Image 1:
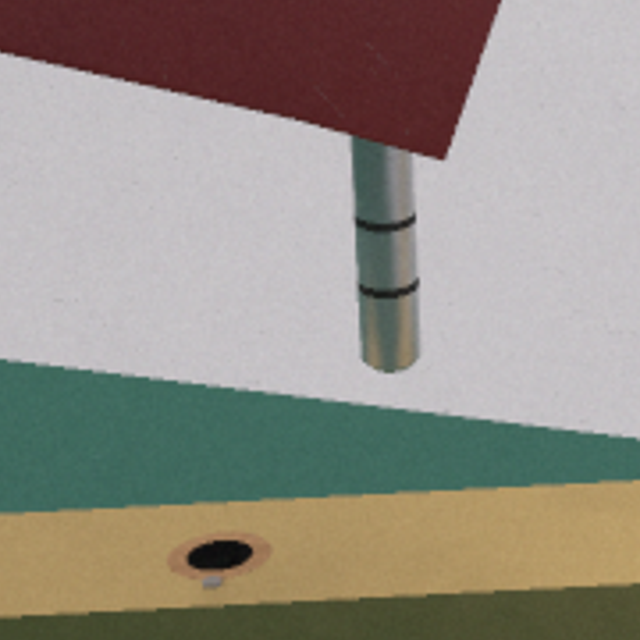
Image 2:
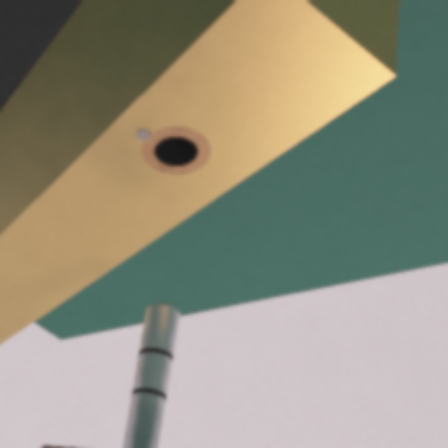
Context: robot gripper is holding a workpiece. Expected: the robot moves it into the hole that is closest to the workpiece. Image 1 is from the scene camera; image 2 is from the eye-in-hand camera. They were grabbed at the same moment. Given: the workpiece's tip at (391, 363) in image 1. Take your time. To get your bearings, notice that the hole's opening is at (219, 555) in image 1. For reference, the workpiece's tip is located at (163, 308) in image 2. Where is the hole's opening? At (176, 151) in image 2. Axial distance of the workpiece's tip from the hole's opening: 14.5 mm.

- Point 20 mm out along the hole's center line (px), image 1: (200, 375)
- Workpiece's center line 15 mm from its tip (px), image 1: (385, 232)
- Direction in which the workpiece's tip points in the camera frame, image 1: [0.01, 0.93, 0.37]
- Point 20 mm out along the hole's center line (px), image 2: (165, 274)
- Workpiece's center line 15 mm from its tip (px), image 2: (150, 386)
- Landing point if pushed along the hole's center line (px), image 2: (170, 234)
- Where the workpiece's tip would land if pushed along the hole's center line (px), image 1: (402, 488)

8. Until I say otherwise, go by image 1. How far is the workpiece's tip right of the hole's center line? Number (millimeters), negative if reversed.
+19.4

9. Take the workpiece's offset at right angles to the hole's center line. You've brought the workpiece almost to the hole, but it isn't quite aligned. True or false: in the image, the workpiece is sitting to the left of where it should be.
False

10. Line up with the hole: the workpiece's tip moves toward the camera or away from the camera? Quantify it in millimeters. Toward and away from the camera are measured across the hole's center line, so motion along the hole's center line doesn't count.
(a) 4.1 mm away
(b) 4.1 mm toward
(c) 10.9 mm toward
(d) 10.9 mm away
c

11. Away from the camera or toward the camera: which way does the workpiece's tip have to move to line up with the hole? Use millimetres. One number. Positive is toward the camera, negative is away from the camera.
+10.9

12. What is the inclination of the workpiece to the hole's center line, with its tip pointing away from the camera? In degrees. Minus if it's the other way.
+3.9

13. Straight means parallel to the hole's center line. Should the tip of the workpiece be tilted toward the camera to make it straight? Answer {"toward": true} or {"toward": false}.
{"toward": true}

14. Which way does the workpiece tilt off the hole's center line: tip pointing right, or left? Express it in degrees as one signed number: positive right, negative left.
-2.0
